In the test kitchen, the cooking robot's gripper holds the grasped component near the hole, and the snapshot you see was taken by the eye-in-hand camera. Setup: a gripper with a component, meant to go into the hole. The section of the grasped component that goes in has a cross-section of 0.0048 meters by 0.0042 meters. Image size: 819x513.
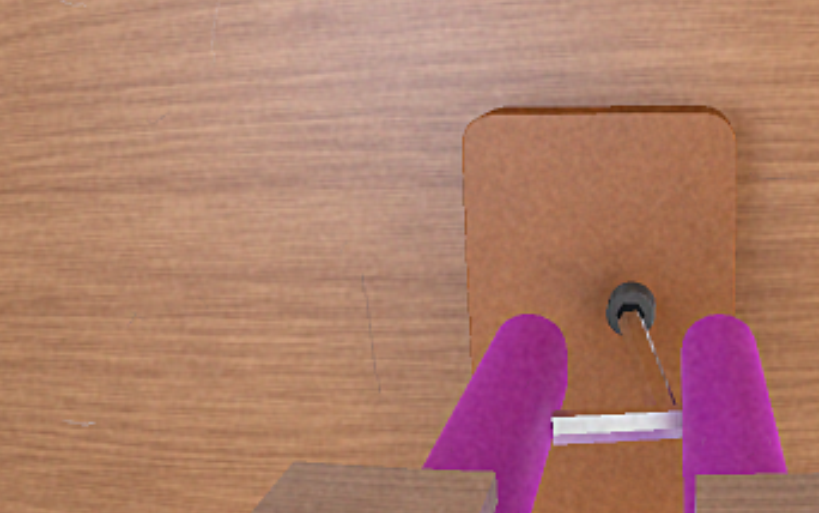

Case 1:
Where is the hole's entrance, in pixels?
[630, 314]
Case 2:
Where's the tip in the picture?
[630, 321]
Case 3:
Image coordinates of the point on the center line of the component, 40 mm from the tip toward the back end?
[660, 406]
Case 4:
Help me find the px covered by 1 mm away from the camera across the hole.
5.1
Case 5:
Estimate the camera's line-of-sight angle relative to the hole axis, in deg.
17 degrees
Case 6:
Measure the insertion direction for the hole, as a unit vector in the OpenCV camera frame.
[0.04, -0.16, 0.99]
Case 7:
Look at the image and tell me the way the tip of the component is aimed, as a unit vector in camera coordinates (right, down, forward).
[-0.12, -0.18, 0.98]
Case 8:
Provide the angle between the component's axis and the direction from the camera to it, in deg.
19 degrees
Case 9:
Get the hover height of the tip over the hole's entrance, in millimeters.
4 mm
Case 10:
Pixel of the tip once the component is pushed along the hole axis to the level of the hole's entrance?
[631, 315]
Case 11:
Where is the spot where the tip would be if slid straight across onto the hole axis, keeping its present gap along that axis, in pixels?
[629, 320]
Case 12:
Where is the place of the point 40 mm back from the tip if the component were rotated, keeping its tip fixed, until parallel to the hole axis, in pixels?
[619, 401]
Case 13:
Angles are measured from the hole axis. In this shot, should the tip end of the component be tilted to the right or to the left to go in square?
It should be tilted to the right.
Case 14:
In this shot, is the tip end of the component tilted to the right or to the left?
It's tilted to the left.
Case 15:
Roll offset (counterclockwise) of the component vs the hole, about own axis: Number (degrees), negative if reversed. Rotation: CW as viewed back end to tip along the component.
0
